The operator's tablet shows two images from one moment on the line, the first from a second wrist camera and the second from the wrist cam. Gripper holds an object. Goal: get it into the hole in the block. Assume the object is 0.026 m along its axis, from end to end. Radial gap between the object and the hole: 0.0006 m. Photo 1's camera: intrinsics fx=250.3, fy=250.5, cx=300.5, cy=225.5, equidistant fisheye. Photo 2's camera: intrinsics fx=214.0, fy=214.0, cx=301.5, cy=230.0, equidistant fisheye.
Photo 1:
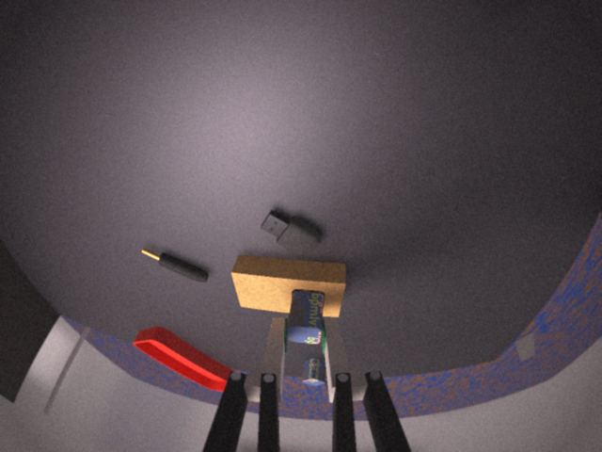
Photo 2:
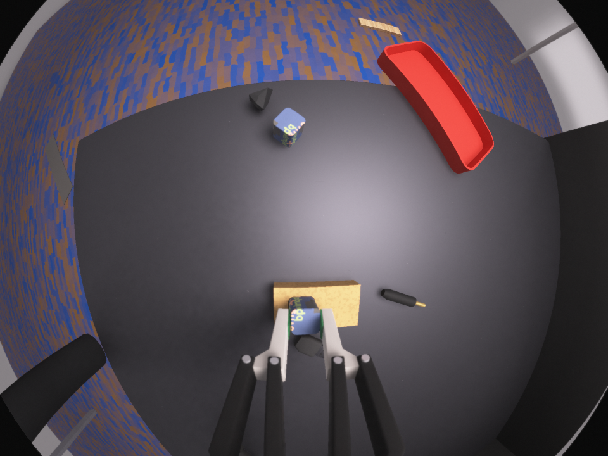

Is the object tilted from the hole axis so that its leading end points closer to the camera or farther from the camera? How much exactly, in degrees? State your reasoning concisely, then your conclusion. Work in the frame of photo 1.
If it were straight, the object would be seen about 54° from end-on
It's seen about 54° from end-on
Its tail end leans 54 - 54 = 0°
So: 0 degrees
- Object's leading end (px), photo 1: (308, 300)
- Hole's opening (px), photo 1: (308, 299)
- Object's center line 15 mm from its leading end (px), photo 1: (305, 319)
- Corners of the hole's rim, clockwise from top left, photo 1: (291, 288), (325, 291), (323, 310), (292, 307)
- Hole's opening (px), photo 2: (301, 308)
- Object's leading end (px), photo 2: (301, 308)
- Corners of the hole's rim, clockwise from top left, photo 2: (288, 296), (315, 296), (314, 320), (288, 321)
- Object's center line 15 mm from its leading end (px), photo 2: (303, 315)
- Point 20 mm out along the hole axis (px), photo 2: (304, 319)
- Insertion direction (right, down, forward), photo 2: [-0.11, -0.02, 0.99]
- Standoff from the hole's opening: 0.2 mm
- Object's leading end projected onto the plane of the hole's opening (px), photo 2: (301, 308)
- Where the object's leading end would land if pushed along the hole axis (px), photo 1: (308, 300)
